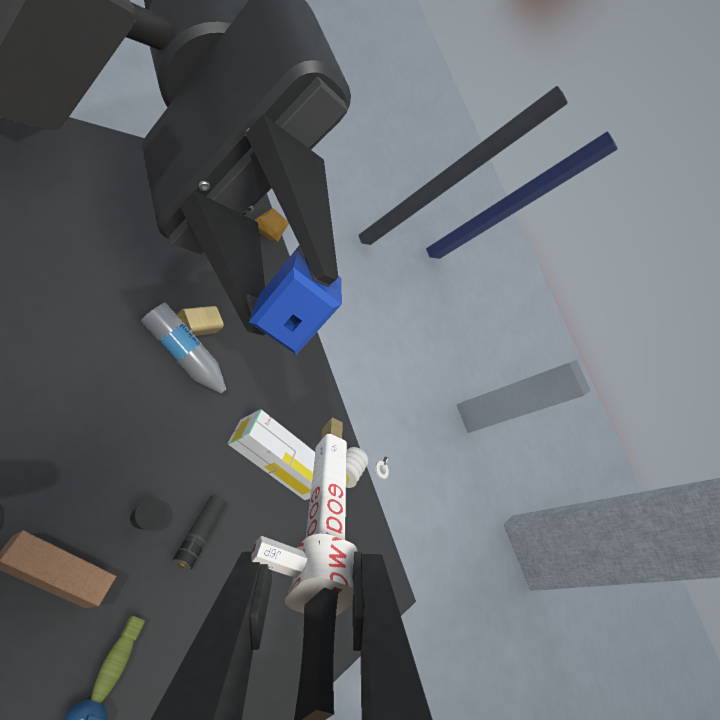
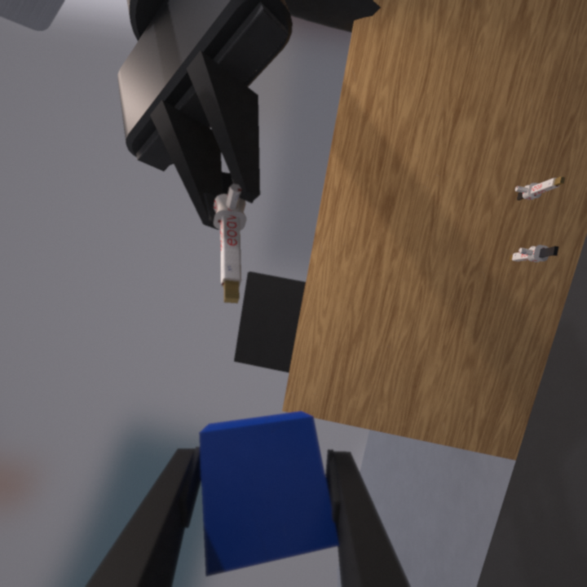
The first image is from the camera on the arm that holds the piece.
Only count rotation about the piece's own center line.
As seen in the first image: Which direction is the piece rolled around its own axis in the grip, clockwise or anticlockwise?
Clockwise
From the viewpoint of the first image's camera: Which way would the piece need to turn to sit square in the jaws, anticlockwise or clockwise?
Anticlockwise
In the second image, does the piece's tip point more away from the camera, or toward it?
Toward
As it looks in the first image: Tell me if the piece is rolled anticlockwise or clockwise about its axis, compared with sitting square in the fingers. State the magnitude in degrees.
Clockwise, 30°
